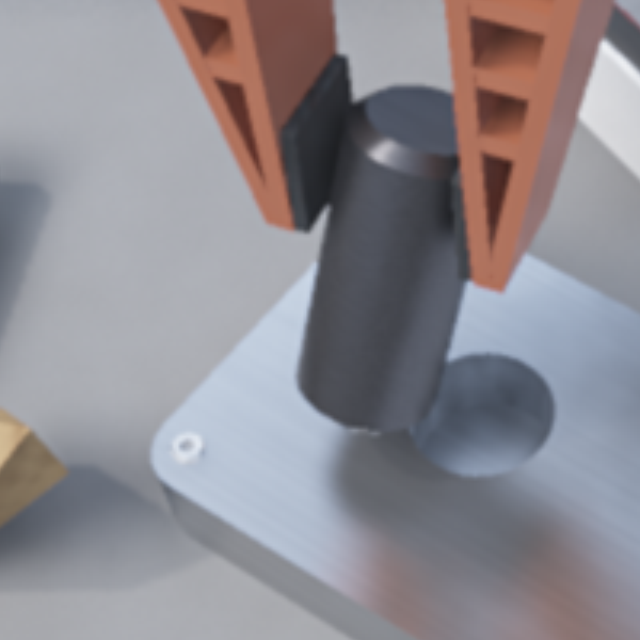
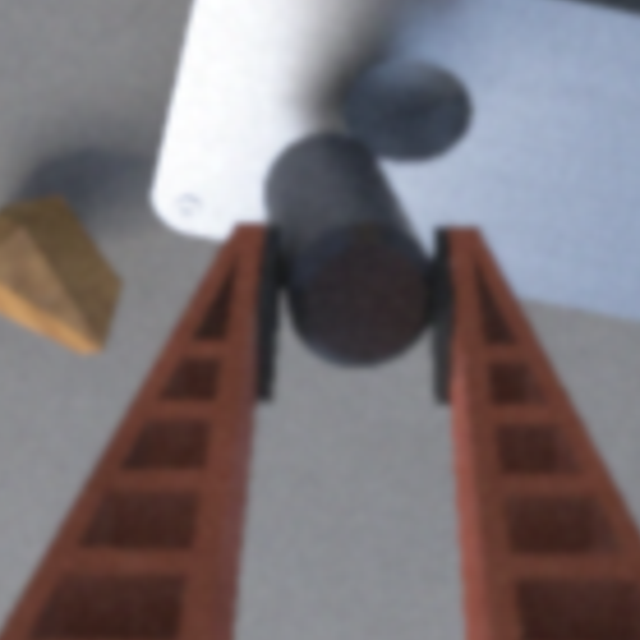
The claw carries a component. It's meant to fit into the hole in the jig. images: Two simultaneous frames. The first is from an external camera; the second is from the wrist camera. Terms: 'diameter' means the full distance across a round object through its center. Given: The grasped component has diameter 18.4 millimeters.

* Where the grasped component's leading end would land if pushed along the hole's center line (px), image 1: (372,431)
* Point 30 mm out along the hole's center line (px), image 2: (412,249)
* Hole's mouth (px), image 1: (481,413)

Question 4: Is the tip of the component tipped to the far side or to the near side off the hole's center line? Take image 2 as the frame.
Far side

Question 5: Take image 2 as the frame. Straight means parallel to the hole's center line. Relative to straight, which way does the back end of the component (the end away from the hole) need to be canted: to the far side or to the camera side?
Far side
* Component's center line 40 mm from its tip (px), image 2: (362,293)
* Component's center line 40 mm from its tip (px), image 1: (423,137)
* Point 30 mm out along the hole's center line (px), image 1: (462,277)

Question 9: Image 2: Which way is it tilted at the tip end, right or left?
left

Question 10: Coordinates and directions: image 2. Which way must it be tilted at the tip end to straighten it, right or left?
right
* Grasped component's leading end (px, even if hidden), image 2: (322,188)
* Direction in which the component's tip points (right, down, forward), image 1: [-0.25, 0.75, 0.61]
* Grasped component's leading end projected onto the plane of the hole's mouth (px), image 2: (324,151)
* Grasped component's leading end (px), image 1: (364,395)

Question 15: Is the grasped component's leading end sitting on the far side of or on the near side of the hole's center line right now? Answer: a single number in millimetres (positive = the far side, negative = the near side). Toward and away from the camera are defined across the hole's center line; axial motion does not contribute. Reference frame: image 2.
7.6

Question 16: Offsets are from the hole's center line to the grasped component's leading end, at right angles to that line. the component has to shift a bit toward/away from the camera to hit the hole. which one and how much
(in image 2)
toward, 7.6 mm
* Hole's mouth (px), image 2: (408,112)

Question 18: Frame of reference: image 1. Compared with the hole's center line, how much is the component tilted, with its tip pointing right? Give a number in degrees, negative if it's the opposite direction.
-19

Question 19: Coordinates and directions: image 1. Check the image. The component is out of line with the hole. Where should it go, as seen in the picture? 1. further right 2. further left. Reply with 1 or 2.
1

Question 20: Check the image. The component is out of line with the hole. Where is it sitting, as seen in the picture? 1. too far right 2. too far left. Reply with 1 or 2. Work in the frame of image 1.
2

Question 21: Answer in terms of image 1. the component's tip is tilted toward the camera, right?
yes
